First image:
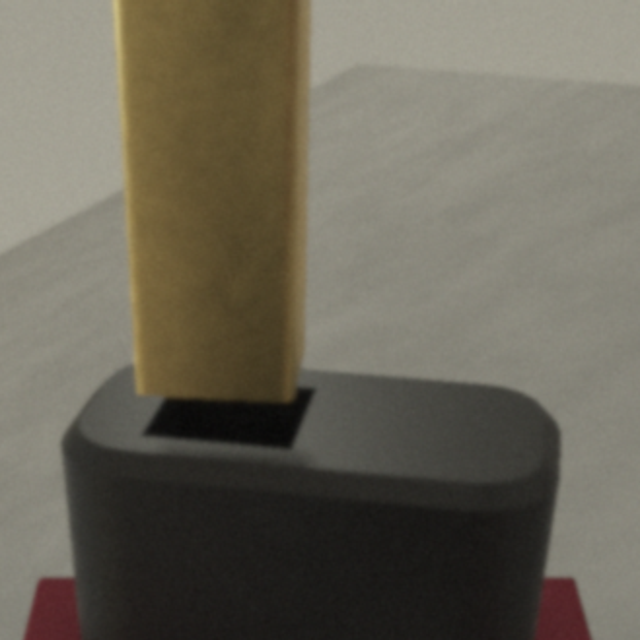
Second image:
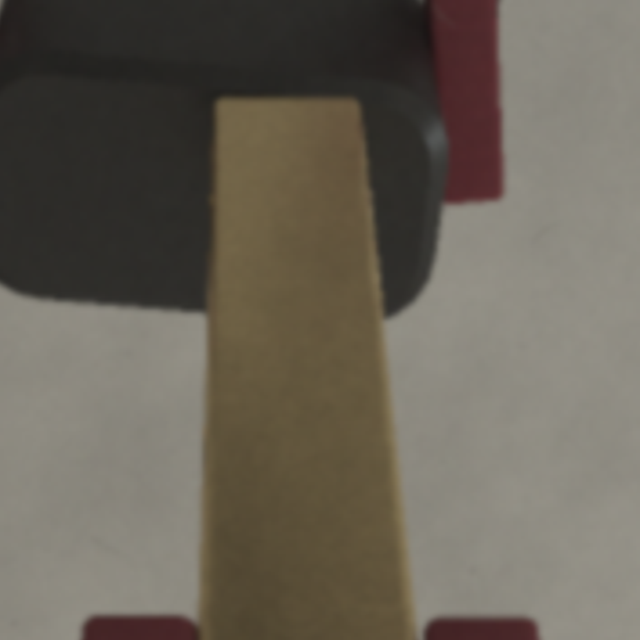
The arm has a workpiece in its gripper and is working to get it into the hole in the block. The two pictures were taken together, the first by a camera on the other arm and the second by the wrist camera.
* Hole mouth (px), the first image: [231, 411]
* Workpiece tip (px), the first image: [223, 369]
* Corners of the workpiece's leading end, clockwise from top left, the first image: [161, 340], [305, 346], [293, 402], [134, 394]
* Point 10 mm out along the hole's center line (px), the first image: [229, 268]
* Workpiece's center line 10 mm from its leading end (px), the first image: [220, 211]
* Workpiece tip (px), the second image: [286, 170]
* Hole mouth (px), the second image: [286, 199]
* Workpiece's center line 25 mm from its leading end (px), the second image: [292, 325]
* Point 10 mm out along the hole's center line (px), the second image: [287, 251]
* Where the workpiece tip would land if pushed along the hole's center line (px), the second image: [286, 147]
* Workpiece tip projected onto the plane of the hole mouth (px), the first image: [225, 434]

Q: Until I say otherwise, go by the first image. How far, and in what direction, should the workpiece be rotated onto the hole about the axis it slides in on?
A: 5 degrees clockwise

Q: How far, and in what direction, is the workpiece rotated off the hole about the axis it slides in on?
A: 5 degrees counterclockwise

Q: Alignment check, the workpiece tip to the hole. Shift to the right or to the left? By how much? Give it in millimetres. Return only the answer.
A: Right, 0.5 mm

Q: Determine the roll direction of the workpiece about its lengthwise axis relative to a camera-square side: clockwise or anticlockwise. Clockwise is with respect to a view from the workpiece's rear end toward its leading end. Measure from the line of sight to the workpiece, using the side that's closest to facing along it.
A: Clockwise

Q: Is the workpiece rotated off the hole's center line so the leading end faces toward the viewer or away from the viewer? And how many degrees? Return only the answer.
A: Toward, 2 deg

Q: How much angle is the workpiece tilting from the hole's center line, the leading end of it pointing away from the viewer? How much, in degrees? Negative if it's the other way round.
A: -2

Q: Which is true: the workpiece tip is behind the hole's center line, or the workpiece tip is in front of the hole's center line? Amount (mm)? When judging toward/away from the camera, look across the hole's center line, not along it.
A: In front, 3.7 mm

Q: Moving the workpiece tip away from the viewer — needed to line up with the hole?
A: Yes

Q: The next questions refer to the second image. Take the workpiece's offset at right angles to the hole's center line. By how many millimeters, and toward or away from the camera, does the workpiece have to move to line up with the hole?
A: 3.8 mm away from the camera.

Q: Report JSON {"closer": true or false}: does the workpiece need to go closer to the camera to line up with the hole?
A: {"closer": false}

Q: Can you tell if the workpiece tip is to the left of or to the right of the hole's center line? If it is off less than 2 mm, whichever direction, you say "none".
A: none
